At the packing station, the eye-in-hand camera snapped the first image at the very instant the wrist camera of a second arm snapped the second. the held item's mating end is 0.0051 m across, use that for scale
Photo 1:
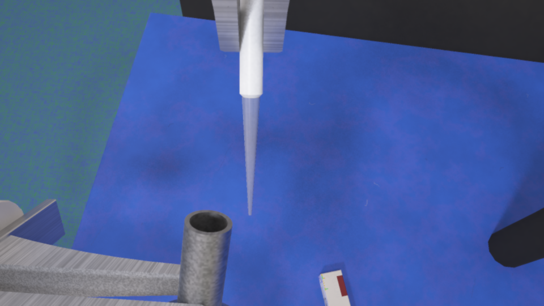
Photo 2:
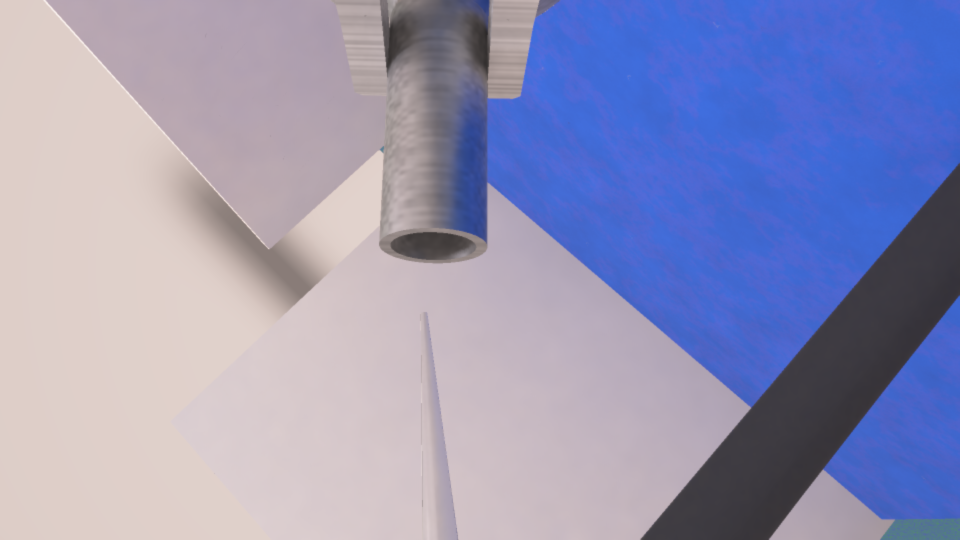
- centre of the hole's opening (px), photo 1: (208, 221)
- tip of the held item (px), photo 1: (250, 214)
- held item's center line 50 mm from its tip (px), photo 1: (251, 44)
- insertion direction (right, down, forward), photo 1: [-0.15, 0.93, 0.35]
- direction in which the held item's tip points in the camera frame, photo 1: [-0.02, 0.97, 0.24]
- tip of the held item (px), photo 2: (423, 313)
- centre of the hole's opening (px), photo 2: (433, 246)
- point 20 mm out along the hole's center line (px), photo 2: (429, 391)
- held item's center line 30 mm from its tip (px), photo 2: (438, 518)
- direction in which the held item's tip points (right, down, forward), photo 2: [-0.10, -0.90, 0.43]
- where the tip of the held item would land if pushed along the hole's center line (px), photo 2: (425, 273)
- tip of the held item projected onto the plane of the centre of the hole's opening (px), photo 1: (247, 232)

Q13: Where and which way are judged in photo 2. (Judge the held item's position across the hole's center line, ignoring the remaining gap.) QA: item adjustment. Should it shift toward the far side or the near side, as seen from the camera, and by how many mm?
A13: Near side, 12.8 mm

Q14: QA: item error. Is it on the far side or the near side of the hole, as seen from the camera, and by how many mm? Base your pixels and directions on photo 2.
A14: Far side, 12.8 mm

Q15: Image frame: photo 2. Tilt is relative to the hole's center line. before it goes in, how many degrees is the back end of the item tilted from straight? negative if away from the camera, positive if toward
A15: +9°

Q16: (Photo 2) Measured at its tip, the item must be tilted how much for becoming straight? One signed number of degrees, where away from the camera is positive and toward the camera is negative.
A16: -9°

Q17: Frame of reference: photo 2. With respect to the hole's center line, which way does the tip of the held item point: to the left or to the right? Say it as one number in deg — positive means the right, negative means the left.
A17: -5

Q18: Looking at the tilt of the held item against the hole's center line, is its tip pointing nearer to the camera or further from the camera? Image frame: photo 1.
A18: nearer
